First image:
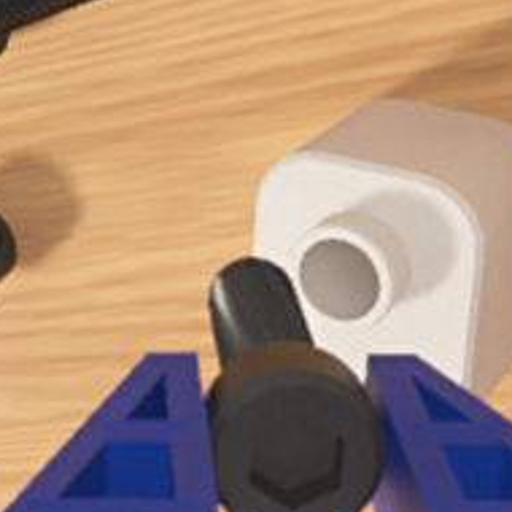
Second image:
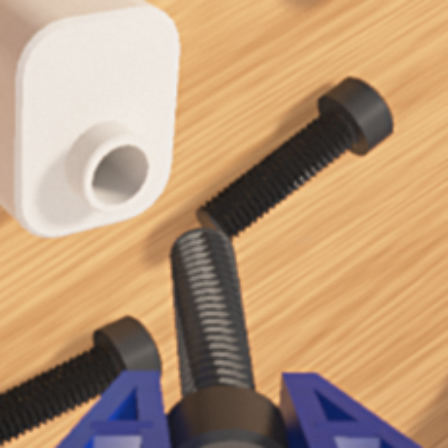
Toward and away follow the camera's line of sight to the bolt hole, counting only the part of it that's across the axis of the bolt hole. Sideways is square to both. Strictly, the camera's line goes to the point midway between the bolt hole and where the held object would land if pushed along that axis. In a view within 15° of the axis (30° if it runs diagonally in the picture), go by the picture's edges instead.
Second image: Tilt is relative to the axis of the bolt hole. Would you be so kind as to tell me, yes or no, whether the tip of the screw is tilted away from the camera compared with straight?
Yes

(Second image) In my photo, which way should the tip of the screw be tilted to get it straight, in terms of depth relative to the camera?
Toward the camera

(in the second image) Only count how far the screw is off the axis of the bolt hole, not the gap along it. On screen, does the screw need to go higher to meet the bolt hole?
Yes

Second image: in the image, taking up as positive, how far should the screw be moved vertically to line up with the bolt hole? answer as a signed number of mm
+1.3 mm

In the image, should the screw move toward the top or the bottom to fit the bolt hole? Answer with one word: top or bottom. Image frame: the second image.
top

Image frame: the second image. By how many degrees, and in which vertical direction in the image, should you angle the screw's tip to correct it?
25° down

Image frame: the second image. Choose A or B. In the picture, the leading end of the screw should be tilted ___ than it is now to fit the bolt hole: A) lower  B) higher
A

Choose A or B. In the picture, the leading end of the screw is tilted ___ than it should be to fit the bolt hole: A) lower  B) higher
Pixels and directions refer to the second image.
B

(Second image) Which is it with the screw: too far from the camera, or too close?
Too far from the camera, 5.0 mm.

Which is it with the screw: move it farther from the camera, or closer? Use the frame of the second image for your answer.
Move it closer to the camera, 5.0 mm.

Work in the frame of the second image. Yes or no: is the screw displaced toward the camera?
No
